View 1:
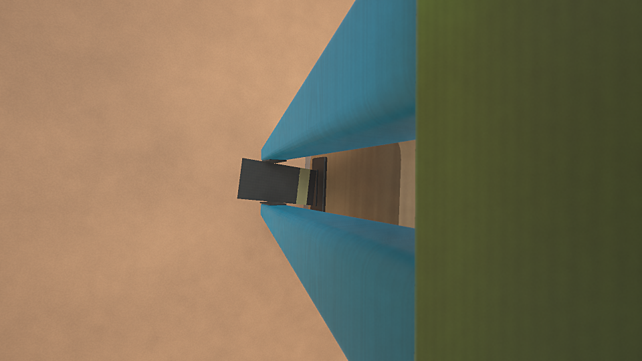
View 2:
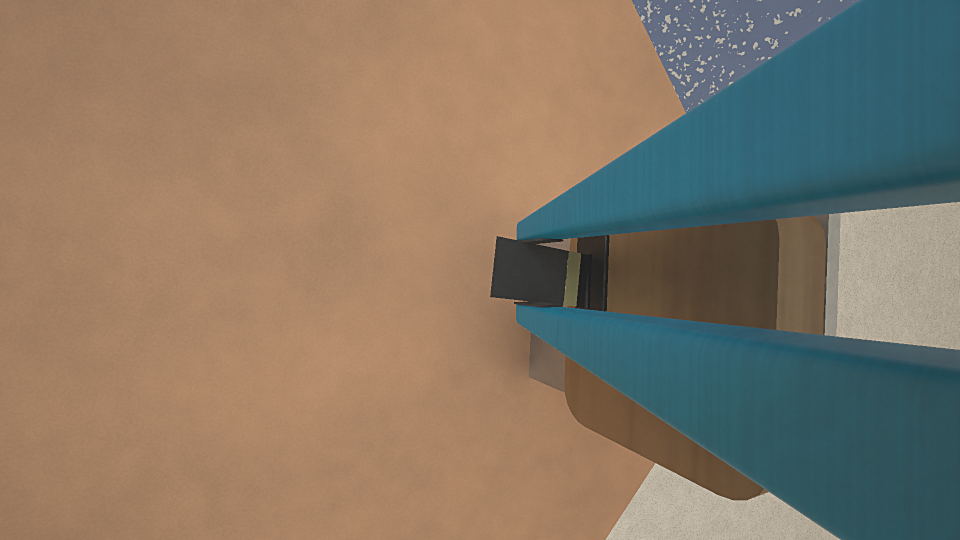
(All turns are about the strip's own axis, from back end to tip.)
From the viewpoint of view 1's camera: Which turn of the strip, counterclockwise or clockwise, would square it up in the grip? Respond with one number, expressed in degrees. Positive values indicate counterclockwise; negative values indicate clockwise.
0
